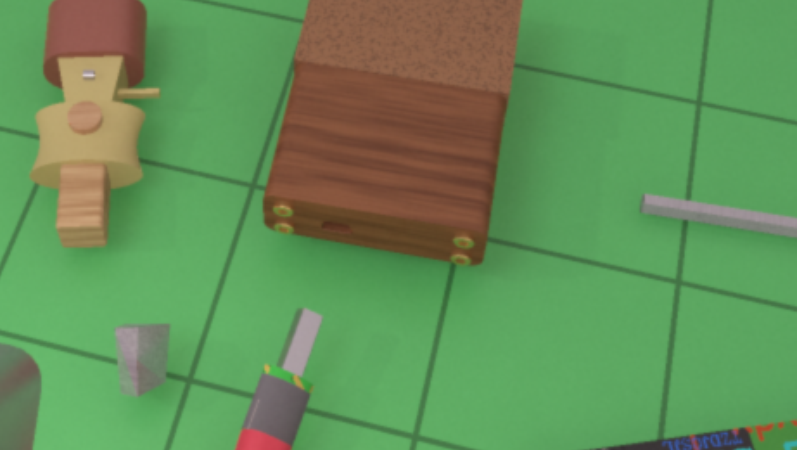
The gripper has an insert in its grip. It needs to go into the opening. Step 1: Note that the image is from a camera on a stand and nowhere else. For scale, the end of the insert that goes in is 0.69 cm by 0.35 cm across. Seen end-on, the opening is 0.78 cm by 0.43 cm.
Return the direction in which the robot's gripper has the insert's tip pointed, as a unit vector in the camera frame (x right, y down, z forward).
[0.34, -0.83, 0.45]
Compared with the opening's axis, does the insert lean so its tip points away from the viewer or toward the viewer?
Toward
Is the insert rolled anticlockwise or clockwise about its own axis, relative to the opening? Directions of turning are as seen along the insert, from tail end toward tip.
Clockwise
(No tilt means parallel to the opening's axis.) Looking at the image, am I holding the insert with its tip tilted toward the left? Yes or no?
No
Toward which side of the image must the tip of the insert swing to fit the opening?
Left
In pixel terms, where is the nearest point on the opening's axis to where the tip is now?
(317, 314)
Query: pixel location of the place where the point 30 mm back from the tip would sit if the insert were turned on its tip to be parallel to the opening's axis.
(285, 433)
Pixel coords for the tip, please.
(311, 313)
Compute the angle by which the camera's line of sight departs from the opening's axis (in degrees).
62°
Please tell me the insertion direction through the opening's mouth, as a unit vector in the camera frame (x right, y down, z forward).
[0.20, -0.79, 0.58]
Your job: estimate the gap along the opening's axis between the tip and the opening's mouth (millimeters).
23.9 mm
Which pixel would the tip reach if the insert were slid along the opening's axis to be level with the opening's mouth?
(330, 226)
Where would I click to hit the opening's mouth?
(336, 227)
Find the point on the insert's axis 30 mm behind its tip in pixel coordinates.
(268, 433)
